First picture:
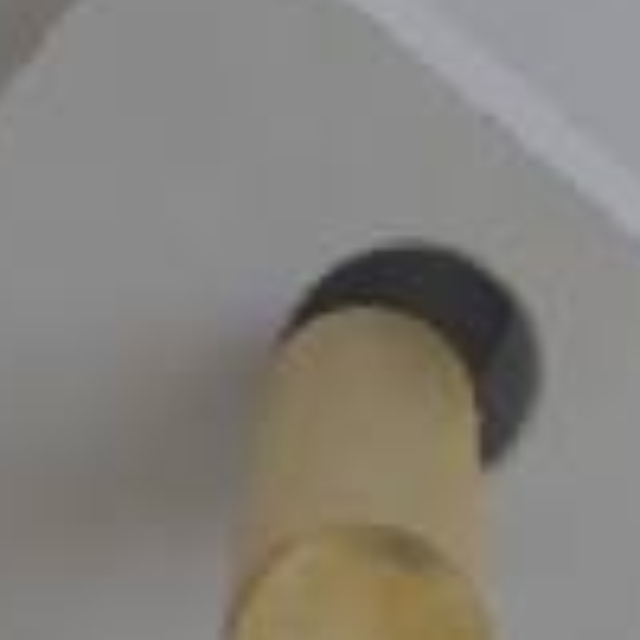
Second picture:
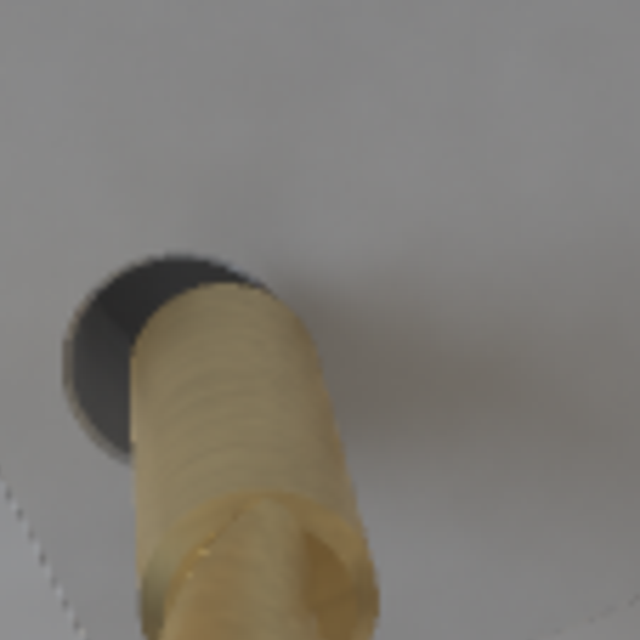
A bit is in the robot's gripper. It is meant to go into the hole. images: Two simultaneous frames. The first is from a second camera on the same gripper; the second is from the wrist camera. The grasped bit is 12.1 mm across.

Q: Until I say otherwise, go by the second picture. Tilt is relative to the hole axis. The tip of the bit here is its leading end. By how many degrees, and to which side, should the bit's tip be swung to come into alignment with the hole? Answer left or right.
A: 3 degrees, right

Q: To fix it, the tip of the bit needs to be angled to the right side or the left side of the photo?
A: It needs to be angled to the right side.

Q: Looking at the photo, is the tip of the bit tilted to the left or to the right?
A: To the left.

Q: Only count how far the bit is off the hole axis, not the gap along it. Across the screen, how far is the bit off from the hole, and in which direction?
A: 2.8 mm to the right

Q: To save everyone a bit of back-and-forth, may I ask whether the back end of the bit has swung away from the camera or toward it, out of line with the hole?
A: Toward

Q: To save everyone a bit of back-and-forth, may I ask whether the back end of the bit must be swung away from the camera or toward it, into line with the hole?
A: Away
